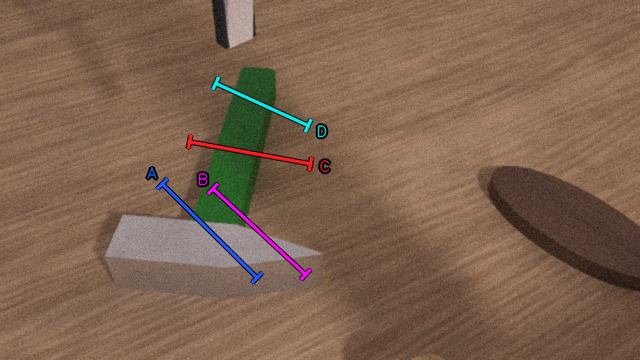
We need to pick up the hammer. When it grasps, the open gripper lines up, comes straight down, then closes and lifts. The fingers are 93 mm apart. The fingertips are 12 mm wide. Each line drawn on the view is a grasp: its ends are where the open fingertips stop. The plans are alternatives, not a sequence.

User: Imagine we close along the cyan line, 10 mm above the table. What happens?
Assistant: It swings in the fingers, since they grip too far from its center of mass.

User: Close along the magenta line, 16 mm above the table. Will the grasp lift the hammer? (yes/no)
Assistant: no
